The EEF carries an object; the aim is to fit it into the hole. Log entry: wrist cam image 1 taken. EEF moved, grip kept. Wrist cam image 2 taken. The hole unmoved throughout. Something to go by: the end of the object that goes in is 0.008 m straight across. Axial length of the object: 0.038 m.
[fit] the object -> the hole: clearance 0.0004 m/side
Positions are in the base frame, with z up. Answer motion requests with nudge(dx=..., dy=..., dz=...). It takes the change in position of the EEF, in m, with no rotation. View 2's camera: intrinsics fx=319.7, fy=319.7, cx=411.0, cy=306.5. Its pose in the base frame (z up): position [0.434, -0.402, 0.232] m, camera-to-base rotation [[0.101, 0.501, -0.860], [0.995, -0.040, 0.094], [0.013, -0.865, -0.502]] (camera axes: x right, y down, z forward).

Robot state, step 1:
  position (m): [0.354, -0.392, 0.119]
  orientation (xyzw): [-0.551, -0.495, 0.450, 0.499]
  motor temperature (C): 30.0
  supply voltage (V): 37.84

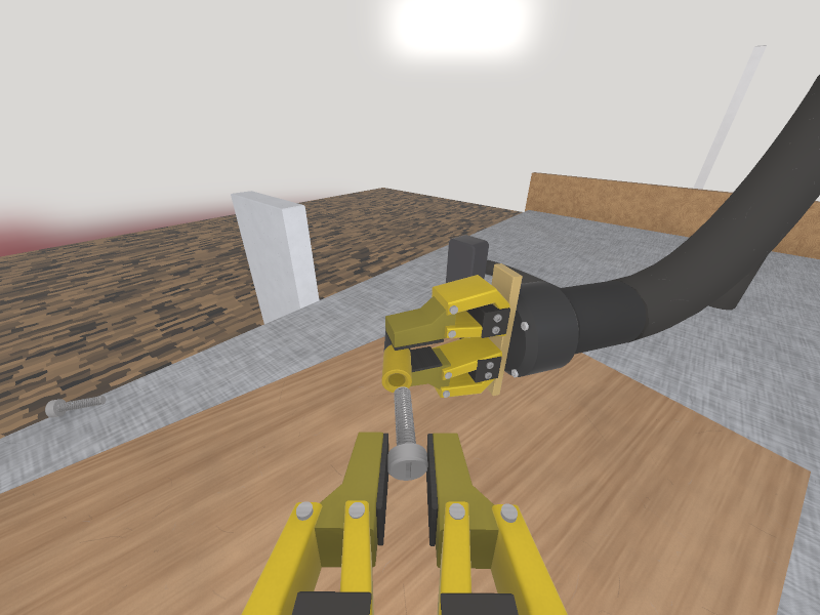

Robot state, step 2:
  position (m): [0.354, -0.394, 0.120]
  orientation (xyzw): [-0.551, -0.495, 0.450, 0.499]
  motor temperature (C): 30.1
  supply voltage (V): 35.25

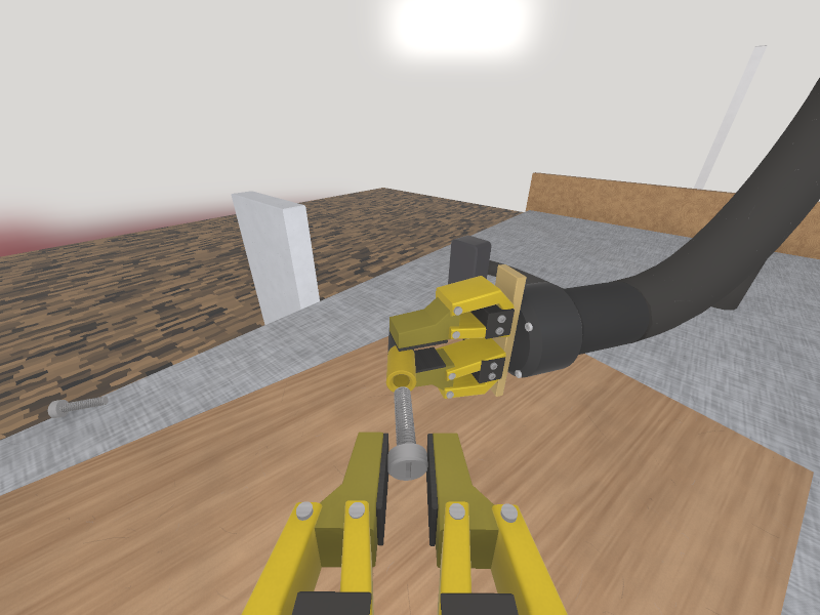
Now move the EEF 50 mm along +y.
nudge(dx=0.000, dy=0.050, dz=0.000)
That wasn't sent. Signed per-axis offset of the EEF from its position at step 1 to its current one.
[0.000, -0.002, 0.001]
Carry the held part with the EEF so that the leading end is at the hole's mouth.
nudge(dx=-0.012, dy=0.000, dz=-0.006)
